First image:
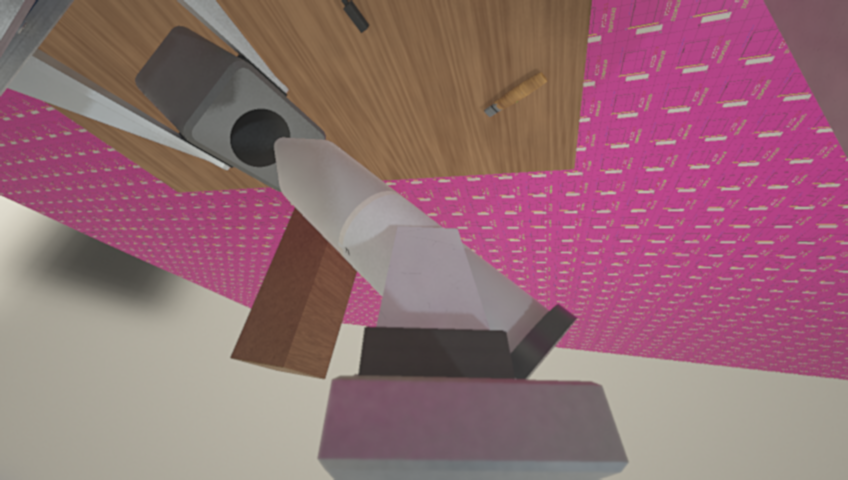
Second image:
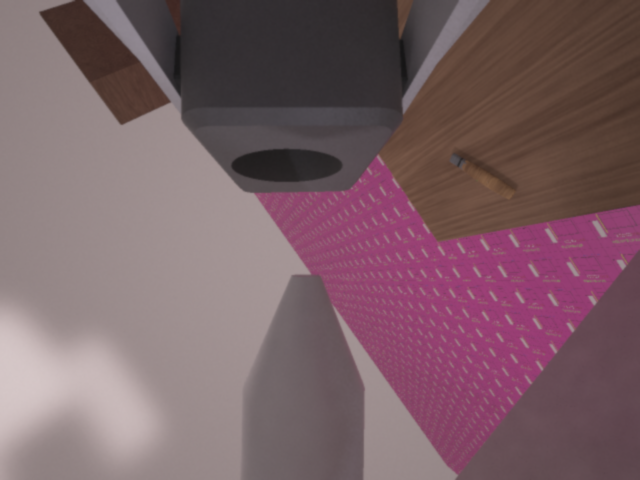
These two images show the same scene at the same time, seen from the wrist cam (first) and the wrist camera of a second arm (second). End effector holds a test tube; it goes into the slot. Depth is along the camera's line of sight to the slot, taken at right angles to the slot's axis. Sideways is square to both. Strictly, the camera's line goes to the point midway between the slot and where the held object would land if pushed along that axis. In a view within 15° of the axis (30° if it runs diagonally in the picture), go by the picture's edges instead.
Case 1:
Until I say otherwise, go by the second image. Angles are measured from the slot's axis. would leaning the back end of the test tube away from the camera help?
no

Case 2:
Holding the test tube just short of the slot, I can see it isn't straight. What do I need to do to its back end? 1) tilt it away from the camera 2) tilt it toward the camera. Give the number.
2

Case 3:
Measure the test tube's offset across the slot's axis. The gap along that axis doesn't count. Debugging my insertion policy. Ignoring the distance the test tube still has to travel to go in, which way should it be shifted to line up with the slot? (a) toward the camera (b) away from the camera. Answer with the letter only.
b

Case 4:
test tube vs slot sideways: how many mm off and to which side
3.8 mm, right

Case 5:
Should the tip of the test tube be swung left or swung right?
It should be swung left.

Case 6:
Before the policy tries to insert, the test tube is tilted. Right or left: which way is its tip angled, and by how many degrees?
Right, 3 degrees

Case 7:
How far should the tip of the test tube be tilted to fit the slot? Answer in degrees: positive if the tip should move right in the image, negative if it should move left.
-3°
